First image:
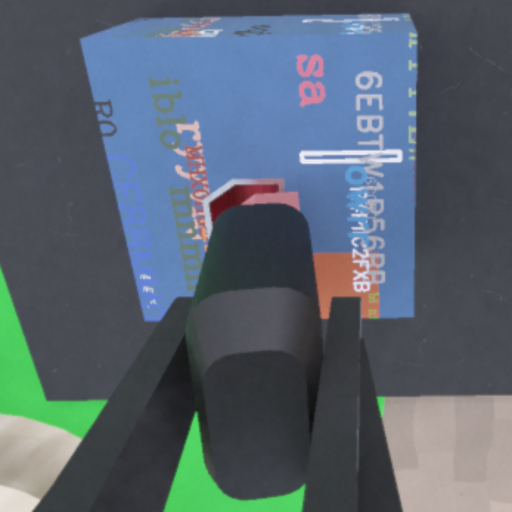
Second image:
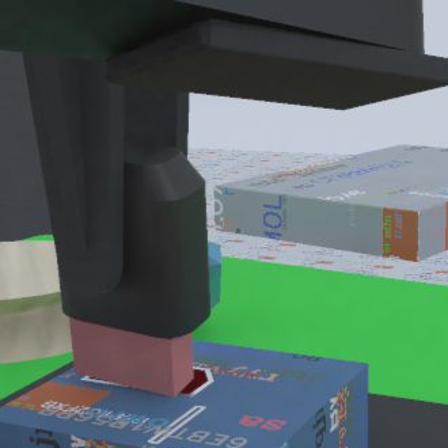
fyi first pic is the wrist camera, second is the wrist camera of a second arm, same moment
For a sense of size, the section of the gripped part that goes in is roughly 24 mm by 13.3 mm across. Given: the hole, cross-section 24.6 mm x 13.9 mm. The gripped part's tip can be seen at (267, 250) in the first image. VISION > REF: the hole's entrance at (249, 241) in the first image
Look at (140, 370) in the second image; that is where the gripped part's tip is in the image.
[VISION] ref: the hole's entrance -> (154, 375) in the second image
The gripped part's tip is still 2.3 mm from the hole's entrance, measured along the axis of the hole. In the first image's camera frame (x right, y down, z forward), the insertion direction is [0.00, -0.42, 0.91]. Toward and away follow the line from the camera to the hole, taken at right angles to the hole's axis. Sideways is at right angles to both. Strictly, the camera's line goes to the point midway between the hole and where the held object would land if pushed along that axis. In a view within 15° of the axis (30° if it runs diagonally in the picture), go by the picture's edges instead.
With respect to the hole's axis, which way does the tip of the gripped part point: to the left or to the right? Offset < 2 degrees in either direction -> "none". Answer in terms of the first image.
Left
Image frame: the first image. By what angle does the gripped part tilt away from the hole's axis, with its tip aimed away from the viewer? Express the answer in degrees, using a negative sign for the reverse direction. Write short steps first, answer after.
If it were straight, the gripped part would be seen about 32° from end-on
It's seen about 25° from end-on
Its rear end leans 32 - 25 = 7° toward the viewer, so its tip points away from the viewer
Answer: 7
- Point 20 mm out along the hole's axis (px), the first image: (224, 299)
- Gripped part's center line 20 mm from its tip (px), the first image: (264, 303)
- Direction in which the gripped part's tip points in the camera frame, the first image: [-0.16, -0.34, 0.93]
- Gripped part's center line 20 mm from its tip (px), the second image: (134, 284)
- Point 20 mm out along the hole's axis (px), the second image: (150, 285)
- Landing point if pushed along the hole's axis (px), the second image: (141, 381)
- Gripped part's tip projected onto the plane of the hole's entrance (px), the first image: (269, 244)
